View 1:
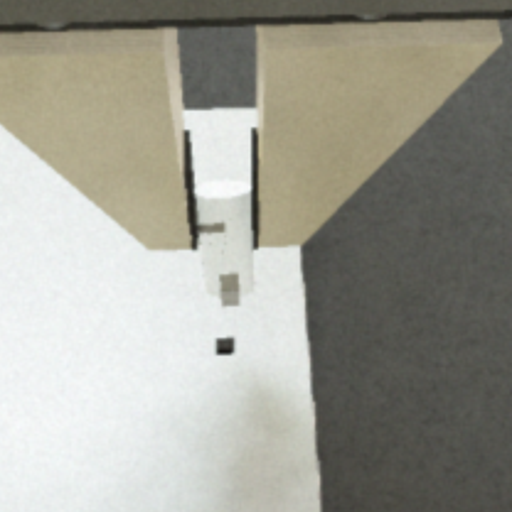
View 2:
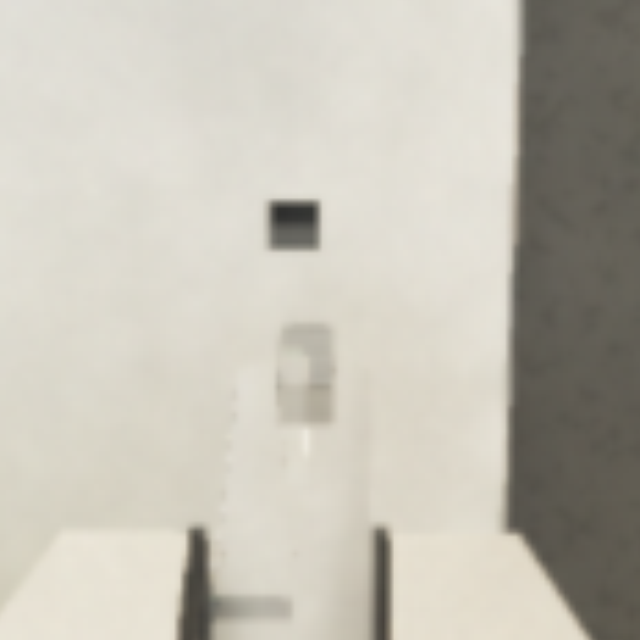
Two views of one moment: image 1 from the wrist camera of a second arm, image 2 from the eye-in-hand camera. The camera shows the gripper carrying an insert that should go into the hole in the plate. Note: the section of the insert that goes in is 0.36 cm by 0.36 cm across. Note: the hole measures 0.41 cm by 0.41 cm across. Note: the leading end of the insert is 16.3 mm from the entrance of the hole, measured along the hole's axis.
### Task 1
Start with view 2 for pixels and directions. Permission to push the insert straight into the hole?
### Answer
No. Tilt the insert's back end 8° toward the camera, pivoting on its leading end. Shift the insert 1 mm left and 1 mm toward the camera. Then slide it straight in.
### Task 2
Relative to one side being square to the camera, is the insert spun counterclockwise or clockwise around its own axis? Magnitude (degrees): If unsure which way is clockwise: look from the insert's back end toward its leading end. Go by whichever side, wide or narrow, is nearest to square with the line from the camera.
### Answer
Can't tell exactly from this view: somewhere between 12° clockwise and 18° counterclockwise. I'd look again from closer, or from another side.
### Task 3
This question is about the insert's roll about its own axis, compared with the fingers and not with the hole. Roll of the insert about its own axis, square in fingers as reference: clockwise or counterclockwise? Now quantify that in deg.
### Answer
Can't tell exactly from this view: probably between 9° clockwise and 22° counterclockwise. I'd look again from closer, or from another side.
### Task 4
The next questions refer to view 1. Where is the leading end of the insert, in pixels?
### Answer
(231, 303)
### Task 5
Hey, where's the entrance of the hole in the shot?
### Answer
(225, 346)
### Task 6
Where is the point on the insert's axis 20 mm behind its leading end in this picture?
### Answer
(226, 251)
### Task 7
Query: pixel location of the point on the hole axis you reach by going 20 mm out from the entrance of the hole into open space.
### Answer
(223, 289)
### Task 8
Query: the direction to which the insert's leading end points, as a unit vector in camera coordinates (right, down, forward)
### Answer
[0.02, 0.58, 0.82]
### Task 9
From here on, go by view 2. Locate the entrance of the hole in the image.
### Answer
(293, 225)
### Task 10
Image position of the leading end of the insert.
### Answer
(309, 331)
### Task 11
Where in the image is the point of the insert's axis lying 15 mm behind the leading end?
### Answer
(300, 467)
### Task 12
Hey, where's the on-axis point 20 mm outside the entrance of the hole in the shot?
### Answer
(288, 348)
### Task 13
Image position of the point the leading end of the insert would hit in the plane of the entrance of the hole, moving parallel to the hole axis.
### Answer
(311, 232)
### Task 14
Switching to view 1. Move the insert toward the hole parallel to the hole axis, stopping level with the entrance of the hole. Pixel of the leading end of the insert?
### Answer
(231, 348)
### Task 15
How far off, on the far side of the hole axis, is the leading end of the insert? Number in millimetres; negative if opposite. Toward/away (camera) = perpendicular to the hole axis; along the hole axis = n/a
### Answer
-1
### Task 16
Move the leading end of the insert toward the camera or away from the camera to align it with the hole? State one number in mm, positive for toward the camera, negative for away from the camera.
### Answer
-1
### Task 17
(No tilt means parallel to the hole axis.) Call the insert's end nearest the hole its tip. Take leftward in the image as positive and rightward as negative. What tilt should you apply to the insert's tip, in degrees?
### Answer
2°
